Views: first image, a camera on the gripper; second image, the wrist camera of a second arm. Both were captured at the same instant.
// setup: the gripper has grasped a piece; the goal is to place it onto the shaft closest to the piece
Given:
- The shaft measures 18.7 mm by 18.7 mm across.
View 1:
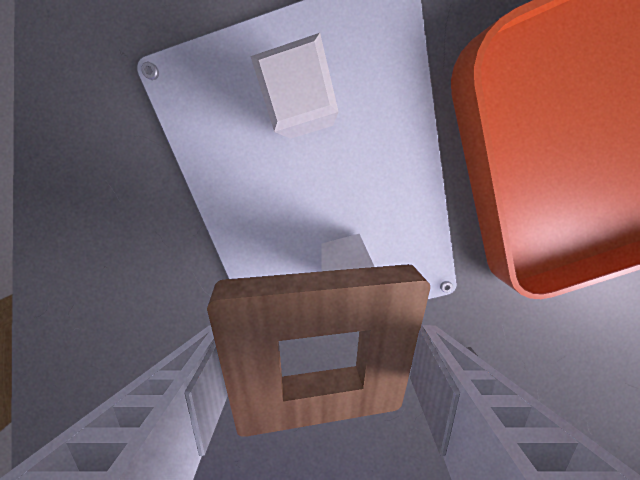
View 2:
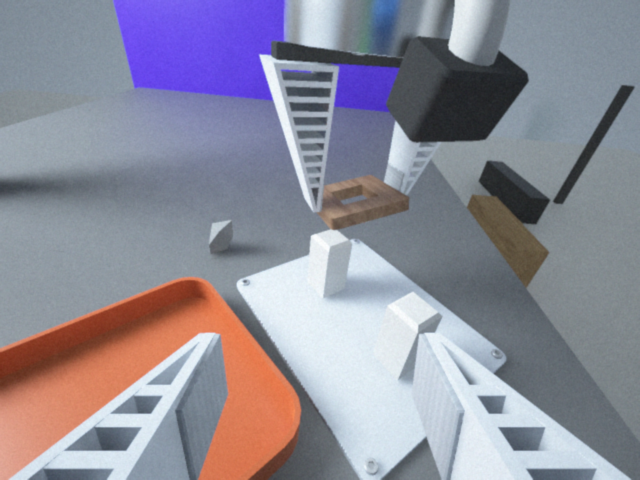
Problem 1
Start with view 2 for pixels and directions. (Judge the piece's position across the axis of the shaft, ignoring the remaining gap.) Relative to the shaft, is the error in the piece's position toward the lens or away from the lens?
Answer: Away from the lens
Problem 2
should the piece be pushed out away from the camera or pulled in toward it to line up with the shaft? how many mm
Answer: pulled in toward the camera, 5.4 mm
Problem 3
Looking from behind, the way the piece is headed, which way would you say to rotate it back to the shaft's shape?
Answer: Counterclockwise.
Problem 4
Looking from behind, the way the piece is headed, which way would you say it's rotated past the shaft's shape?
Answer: Clockwise.
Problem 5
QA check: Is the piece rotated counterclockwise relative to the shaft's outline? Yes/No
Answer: No
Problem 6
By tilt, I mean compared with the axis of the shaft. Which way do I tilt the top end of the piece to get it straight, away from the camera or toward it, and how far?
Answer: Toward the camera, 3 degrees
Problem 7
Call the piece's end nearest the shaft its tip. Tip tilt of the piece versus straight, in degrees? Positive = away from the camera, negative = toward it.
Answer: -3°
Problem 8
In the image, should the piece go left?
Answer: Yes
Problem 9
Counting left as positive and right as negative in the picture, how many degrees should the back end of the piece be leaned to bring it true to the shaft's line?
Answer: -12°
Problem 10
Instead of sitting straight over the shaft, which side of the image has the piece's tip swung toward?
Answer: Right
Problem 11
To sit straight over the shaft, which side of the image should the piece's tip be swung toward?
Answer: Left
